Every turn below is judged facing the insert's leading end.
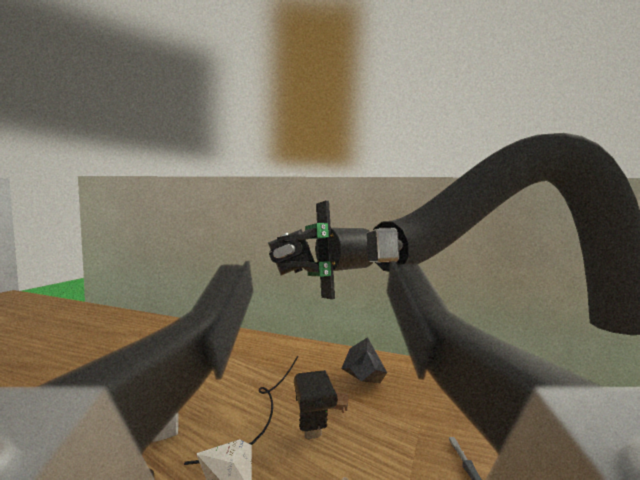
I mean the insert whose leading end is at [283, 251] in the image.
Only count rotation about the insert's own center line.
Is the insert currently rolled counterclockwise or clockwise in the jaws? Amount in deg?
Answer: counterclockwise, 19°
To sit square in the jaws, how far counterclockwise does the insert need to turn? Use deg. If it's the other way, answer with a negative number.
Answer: -19
